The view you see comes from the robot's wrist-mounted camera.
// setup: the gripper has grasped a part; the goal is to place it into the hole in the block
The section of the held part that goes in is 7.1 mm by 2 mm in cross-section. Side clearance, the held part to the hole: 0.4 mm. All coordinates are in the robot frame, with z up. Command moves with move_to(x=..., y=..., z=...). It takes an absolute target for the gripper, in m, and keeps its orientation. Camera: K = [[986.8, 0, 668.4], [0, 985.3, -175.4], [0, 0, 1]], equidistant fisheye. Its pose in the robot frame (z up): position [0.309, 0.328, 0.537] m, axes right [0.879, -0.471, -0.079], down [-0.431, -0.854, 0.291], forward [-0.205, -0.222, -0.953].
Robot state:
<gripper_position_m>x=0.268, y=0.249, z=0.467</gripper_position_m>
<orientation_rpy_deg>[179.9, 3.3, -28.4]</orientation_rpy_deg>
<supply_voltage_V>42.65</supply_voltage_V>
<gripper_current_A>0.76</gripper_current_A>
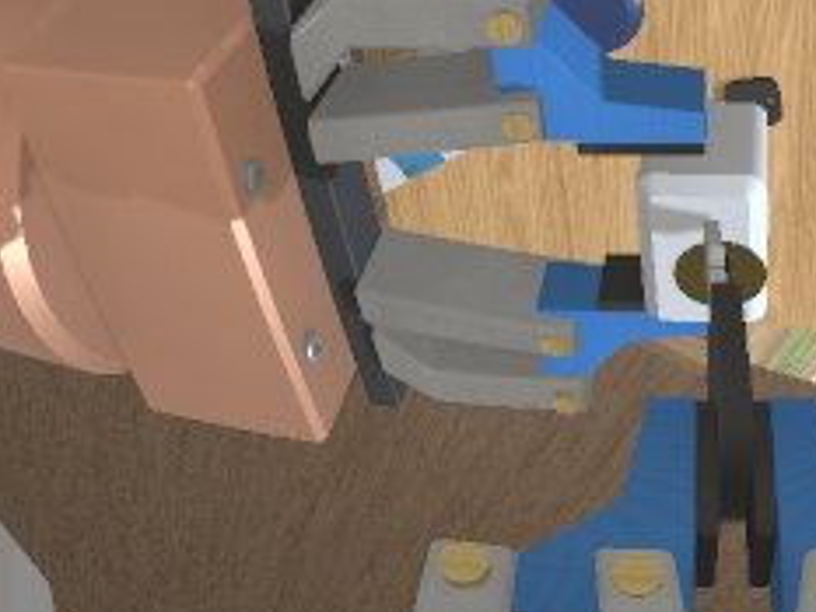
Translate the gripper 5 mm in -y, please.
move_to(x=0.268, y=0.244, z=0.467)
